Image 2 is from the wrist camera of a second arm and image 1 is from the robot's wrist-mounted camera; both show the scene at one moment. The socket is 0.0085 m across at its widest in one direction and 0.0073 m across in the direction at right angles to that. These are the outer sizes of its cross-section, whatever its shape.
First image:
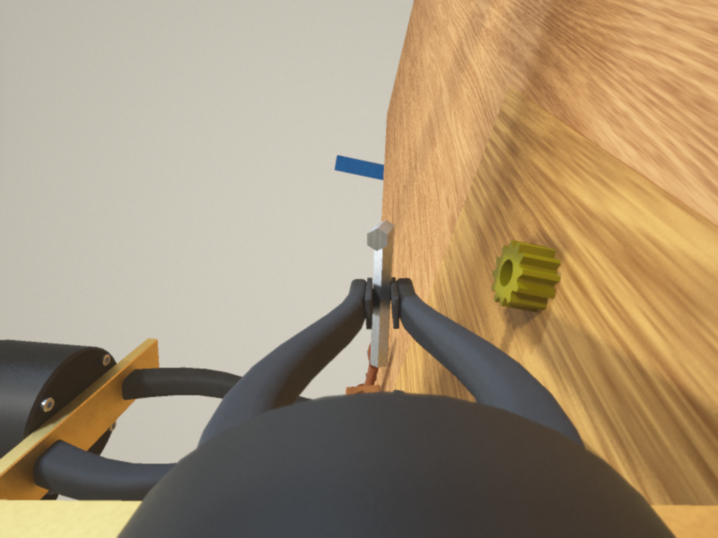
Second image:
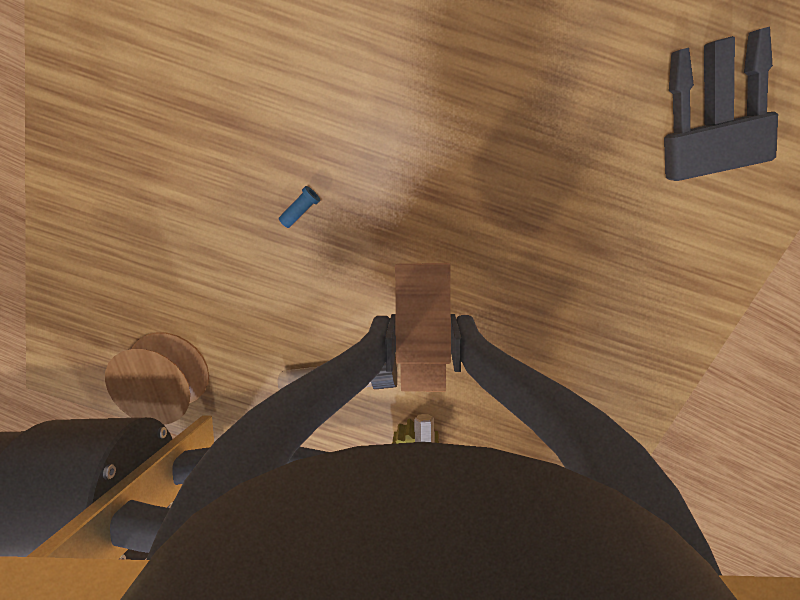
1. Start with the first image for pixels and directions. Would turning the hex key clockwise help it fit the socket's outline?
No.
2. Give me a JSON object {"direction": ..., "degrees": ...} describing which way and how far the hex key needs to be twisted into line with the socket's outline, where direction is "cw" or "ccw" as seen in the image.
{"direction": "ccw", "degrees": 10}
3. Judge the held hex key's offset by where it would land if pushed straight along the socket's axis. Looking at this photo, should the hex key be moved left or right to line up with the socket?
It should be moved left.
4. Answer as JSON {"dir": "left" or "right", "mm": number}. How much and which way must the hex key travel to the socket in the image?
{"dir": "left", "mm": 7.9}
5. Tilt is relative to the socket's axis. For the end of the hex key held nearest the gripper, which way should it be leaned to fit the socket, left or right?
left
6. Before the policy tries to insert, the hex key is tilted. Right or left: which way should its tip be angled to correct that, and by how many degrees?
Right, 7 degrees
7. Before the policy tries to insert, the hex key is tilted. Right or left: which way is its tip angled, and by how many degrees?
Left, 7 degrees
